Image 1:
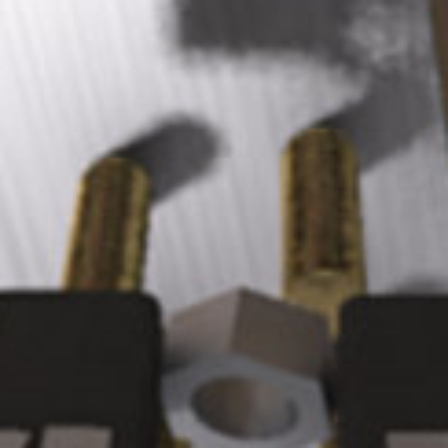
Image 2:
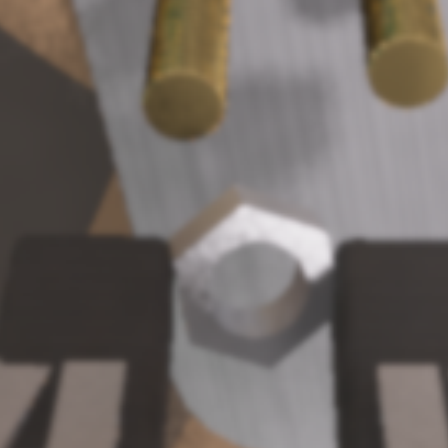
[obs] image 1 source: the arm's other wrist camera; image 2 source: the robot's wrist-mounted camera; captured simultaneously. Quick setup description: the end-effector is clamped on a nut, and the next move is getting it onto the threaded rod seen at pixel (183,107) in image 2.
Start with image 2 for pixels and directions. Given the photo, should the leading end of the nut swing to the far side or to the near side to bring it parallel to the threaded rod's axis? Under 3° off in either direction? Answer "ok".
near side
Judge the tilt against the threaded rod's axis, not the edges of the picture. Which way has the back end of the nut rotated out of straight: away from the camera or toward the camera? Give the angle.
Toward the camera, 17°
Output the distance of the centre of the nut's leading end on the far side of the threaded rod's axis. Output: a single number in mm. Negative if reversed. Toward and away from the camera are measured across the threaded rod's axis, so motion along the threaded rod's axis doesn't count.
5.1
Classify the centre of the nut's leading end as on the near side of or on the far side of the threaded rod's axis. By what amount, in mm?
far side, 5.1 mm
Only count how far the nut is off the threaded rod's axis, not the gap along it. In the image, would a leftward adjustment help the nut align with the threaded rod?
Yes
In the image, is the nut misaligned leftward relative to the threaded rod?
No
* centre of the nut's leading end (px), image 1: [256, 340]
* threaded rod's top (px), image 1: [325, 309]
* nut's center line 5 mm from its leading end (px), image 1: [244, 408]
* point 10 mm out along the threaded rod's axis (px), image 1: [329, 402]
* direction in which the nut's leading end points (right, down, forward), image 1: [0.12, -0.74, 0.66]
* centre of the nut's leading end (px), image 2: [247, 262]
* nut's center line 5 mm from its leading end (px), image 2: [257, 288]
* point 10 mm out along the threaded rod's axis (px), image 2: [176, 186]
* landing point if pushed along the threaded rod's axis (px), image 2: [249, 173]
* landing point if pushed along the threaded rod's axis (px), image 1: [257, 241]
